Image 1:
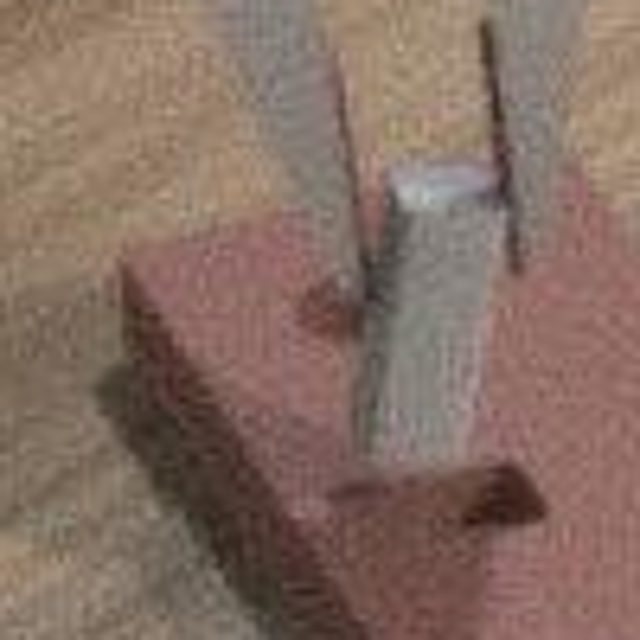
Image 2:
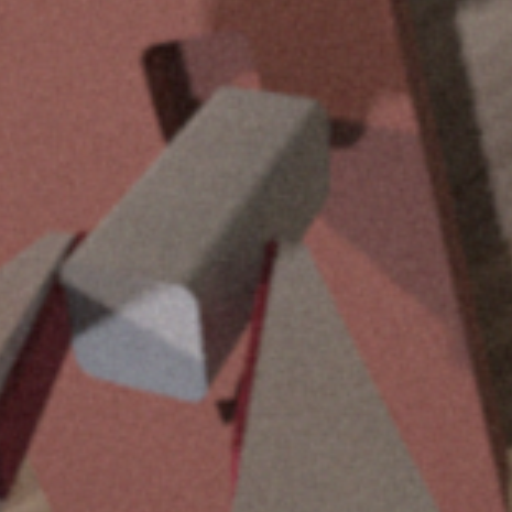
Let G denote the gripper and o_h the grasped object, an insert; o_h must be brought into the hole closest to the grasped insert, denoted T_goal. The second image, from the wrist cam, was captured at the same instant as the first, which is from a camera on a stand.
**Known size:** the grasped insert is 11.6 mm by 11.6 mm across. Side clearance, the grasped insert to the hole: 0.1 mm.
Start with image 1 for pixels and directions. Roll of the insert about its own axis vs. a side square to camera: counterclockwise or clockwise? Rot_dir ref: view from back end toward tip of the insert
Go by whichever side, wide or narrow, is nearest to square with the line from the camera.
counterclockwise
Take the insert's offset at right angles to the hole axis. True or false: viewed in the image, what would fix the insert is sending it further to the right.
True
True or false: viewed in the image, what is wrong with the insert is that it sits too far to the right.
False
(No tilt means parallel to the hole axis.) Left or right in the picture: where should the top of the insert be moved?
Left
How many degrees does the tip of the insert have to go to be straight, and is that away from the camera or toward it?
11°, away from the camera
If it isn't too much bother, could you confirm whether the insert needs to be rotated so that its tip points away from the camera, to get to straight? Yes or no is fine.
Yes
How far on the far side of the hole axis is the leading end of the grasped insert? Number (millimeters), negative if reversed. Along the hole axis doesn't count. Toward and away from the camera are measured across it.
1.0
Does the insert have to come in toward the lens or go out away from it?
in
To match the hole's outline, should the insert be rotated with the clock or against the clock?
against
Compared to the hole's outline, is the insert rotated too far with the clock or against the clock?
with
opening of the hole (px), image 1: [486, 499]
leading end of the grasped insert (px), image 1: [405, 438]
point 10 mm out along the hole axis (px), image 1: [486, 426]
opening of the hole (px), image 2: [204, 91]
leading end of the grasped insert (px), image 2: [272, 146]
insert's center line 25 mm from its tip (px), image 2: [159, 297]
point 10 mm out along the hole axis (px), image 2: [179, 125]
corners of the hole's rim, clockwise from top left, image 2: [136, 47], [245, 26], [273, 136], [166, 153]
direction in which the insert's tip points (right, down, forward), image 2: [0.25, -0.39, 0.89]
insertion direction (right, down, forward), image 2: [0.06, -0.25, 0.97]
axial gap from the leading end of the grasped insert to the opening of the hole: 7.6 mm
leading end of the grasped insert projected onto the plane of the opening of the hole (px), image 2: [286, 118]
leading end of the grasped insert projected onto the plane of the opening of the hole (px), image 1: [405, 493]
